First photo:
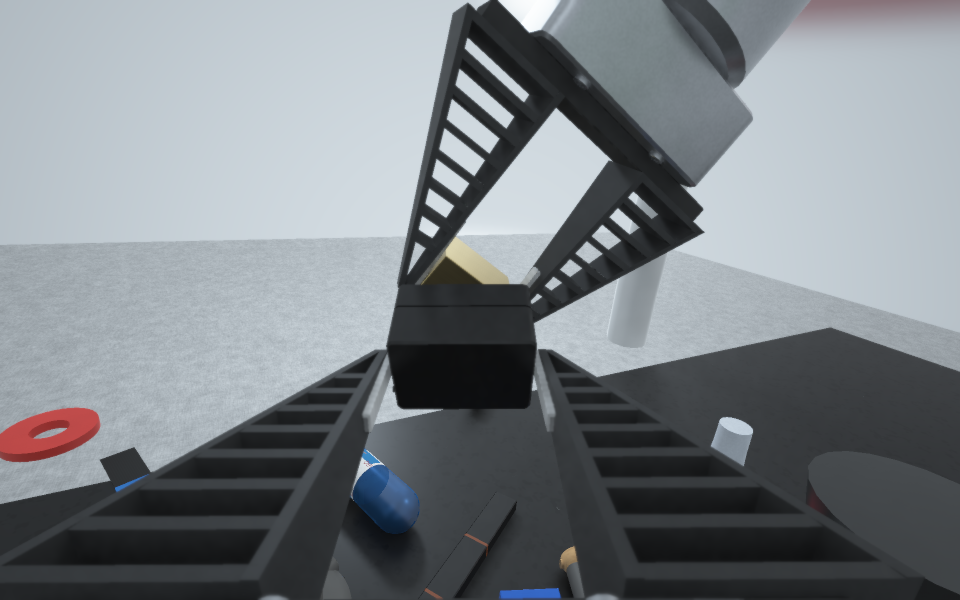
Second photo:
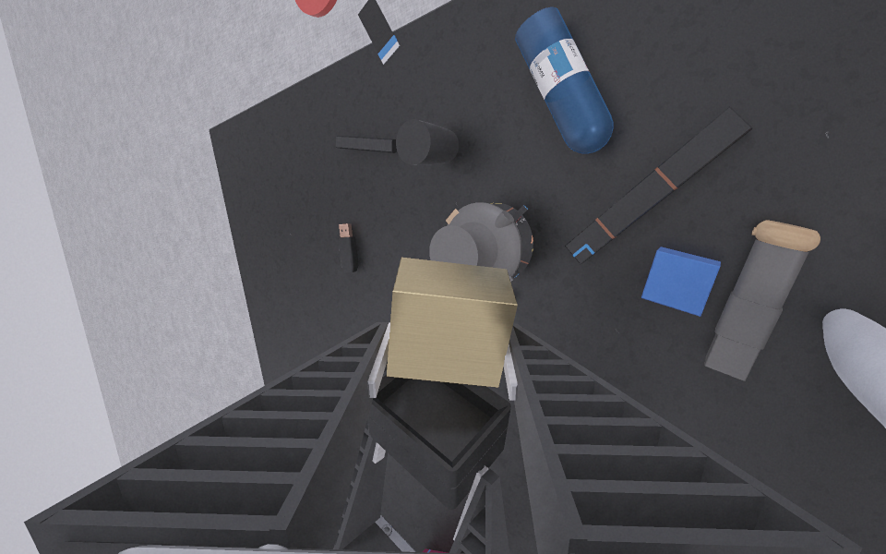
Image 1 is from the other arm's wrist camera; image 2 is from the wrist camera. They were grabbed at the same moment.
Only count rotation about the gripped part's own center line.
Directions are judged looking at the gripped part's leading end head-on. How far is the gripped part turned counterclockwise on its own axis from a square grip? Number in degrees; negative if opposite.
-2
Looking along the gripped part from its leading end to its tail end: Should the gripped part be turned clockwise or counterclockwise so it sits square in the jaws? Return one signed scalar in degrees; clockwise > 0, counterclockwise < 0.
-2
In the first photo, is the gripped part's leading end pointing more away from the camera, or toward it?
Toward
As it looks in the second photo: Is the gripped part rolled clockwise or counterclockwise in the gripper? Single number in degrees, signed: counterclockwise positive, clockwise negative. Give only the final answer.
2
